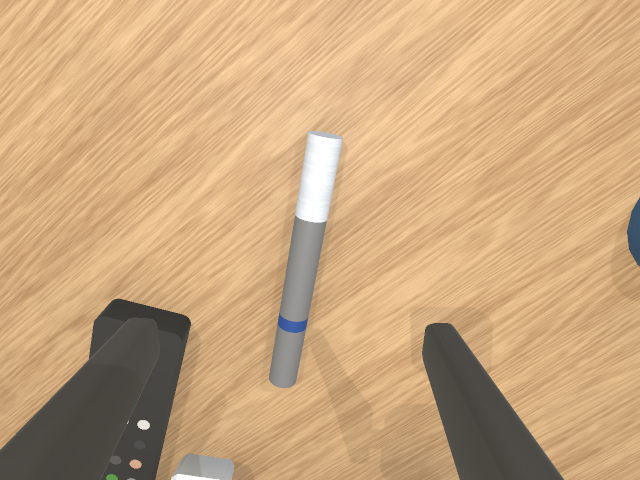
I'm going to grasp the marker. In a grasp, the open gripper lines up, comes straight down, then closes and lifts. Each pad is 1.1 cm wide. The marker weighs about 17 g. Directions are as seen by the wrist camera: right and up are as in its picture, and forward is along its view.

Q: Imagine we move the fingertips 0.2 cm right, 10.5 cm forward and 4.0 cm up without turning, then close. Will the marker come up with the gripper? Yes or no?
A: No
